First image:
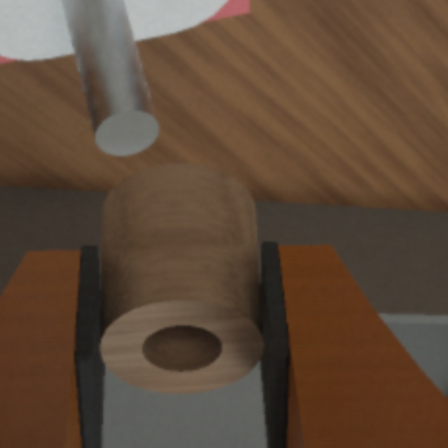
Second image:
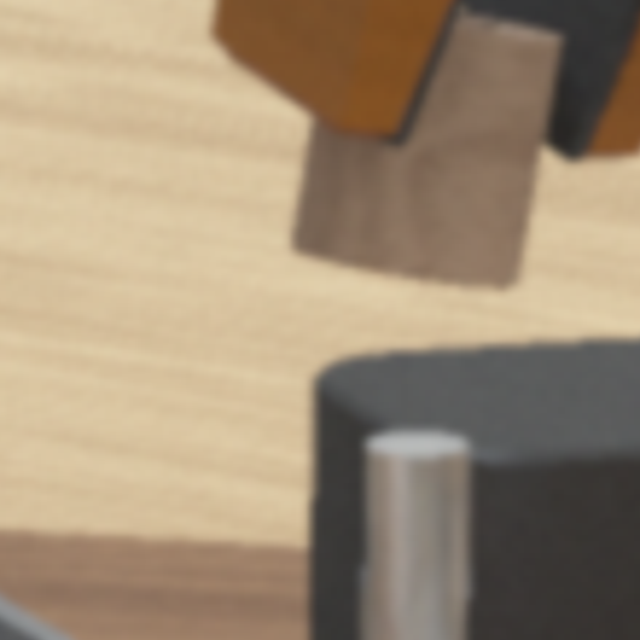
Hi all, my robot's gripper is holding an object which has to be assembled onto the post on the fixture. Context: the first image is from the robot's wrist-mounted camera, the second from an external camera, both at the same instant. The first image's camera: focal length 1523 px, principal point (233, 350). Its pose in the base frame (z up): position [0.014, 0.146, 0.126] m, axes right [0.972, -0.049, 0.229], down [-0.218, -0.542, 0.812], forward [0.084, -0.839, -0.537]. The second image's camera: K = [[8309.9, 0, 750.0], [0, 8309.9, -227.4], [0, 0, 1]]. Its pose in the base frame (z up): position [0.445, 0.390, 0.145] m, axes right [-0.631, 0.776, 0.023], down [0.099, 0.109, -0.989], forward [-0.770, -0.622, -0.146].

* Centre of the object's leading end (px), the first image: (179, 212)
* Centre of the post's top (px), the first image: (127, 133)
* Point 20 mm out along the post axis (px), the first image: (164, 277)
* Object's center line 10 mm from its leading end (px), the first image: (180, 289)
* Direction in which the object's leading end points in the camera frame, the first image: [-0.04, -0.82, 0.57]
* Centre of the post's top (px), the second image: (418, 444)
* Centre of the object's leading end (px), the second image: (403, 268)
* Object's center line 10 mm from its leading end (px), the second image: (428, 124)
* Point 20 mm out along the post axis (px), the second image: (423, 160)
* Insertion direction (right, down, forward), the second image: [-0.02, 0.99, 0.15]
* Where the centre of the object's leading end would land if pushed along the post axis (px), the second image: (400, 454)
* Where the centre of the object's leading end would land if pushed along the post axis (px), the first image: (153, 121)
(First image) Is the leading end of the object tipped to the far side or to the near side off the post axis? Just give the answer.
Far side
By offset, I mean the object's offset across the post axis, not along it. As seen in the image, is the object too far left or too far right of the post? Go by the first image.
Too far right
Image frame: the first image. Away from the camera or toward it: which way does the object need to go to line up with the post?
away
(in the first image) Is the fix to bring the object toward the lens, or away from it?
Away from the lens, 0.8 mm.
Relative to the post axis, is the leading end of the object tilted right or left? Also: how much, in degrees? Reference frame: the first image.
11° right
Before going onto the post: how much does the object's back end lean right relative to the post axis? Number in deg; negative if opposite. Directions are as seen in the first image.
-11
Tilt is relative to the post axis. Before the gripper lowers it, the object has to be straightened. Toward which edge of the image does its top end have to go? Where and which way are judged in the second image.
Left
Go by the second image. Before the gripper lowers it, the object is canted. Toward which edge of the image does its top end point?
Right
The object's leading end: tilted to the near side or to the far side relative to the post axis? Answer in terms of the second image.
Near side
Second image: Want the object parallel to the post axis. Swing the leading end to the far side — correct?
Yes
